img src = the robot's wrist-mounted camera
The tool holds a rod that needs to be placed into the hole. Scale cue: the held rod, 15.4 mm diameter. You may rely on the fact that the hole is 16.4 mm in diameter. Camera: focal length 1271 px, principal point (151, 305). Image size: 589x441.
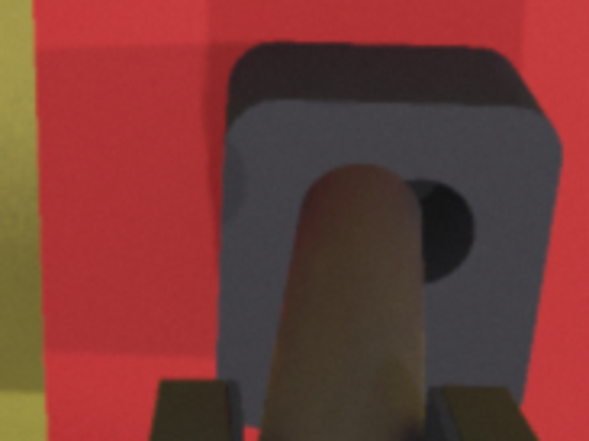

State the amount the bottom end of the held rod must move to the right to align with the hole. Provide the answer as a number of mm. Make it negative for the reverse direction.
6.8

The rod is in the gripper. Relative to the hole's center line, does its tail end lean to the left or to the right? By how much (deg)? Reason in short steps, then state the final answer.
Tip at (359, 220)
30 mm back along its center line: (350, 334)
If it were straight, that would be at (380, 329)
The difference has a component of 31.1 px to the left
At about 9.52 px/mm, that's 31.1 / 9.52 = 3.3 mm
Its tail end leans asin(3.3 / 30) = 6° that way, so its tip points to the right
=> left, 6°

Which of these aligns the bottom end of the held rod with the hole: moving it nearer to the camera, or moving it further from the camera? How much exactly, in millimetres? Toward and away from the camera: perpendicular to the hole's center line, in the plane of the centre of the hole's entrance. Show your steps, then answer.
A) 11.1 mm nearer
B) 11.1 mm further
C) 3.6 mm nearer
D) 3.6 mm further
Tip at (359, 220), hole at (416, 233)
Gap along the axis ≈ 16.5 mm
Pushed straight in, it lands at (350, 174)
Its miss has a component of 73.5 px nearer to the camera
Scale that way ≈ 6.6 px/mm
Offset = 73.5 / 6.6 = 11.1 mm
=> B

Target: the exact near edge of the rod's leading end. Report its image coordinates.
(345, 165)

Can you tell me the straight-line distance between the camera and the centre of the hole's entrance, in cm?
18.4 cm

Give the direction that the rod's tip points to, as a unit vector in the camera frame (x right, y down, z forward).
[0.17, -0.47, 0.87]

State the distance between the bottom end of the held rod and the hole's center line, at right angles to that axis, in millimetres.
13.1 mm
